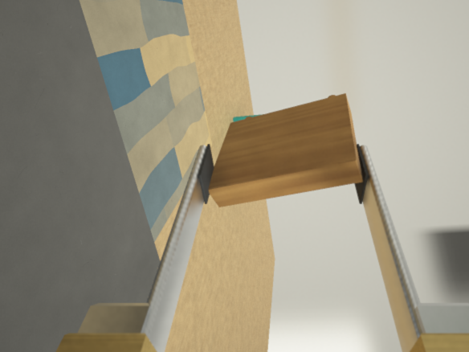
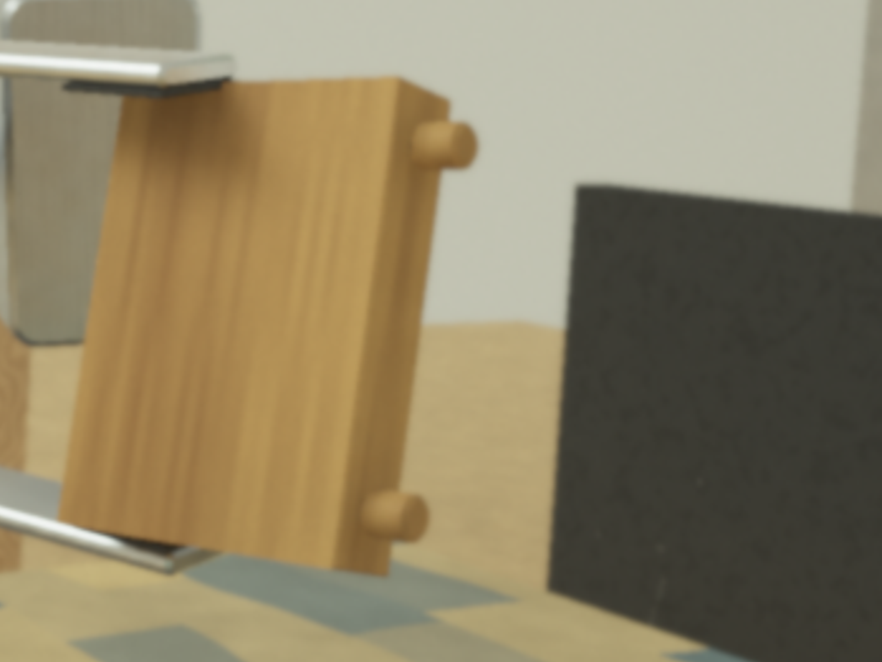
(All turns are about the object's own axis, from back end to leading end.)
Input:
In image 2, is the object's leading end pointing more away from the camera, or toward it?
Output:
toward
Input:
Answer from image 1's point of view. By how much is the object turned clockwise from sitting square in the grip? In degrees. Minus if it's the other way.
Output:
-20
